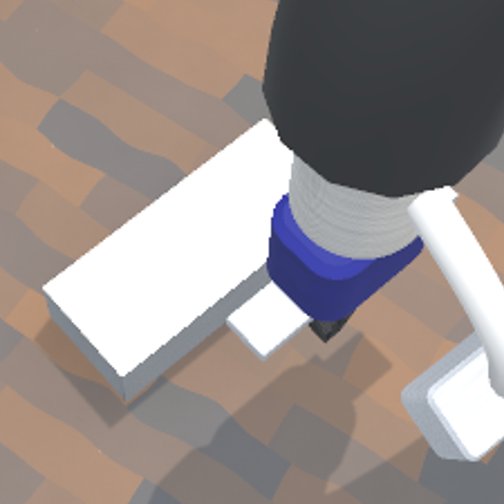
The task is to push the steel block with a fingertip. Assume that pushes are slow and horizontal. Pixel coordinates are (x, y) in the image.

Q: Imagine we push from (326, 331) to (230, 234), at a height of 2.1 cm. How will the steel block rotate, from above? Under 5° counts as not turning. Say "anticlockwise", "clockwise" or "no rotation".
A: anticlockwise
